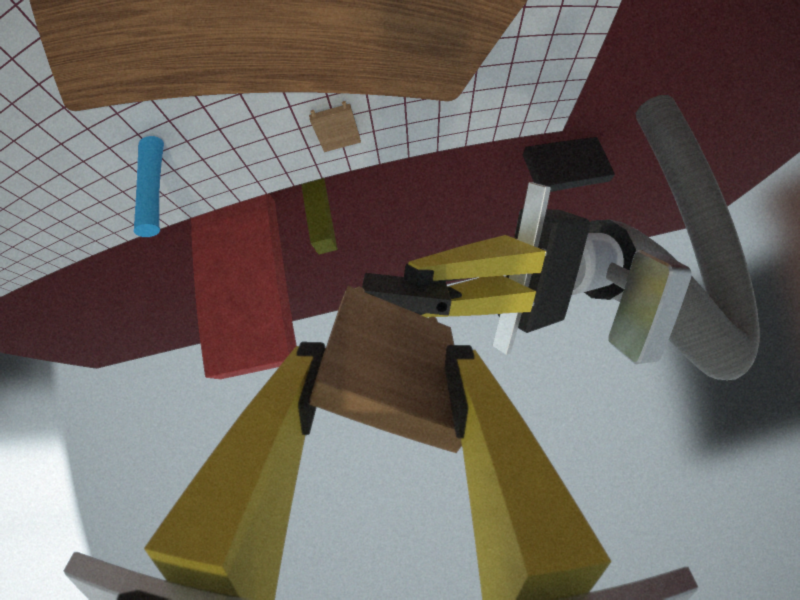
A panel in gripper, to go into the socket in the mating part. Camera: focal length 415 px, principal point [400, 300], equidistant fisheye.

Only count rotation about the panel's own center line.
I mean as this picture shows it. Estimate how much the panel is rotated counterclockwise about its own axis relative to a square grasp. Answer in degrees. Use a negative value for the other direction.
-22
